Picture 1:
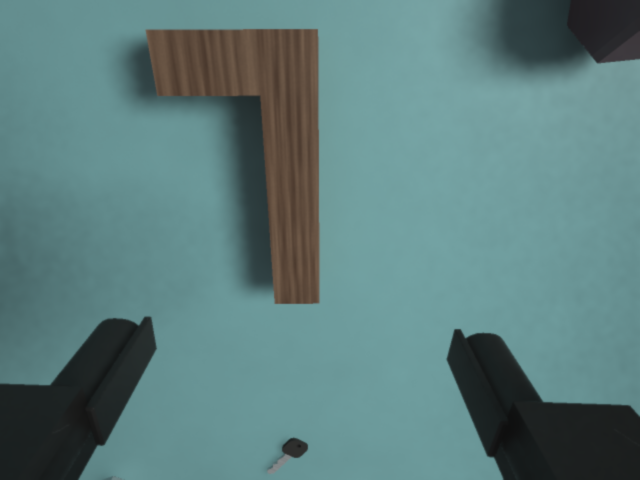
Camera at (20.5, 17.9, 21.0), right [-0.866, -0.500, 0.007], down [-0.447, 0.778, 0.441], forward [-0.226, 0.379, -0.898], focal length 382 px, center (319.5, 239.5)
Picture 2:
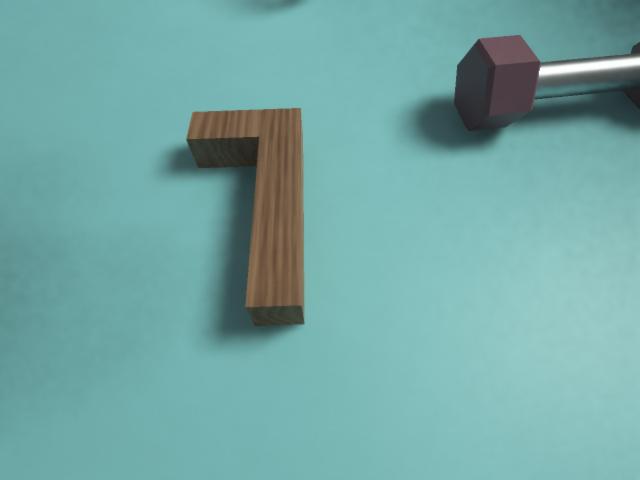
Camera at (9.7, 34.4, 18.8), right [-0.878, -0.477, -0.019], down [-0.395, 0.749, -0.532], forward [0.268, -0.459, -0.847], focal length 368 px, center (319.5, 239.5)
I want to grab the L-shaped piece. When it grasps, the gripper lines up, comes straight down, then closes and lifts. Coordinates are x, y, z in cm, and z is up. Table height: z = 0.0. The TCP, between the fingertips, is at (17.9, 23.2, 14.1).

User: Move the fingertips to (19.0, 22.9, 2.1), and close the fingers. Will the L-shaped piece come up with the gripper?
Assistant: Yes.

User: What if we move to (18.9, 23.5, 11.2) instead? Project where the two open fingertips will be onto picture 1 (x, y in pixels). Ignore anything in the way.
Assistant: (155, 262) and (387, 272)

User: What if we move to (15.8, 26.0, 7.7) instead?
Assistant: (238, 298) and (399, 305)

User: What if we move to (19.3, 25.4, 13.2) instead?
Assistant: (86, 347) and (345, 356)
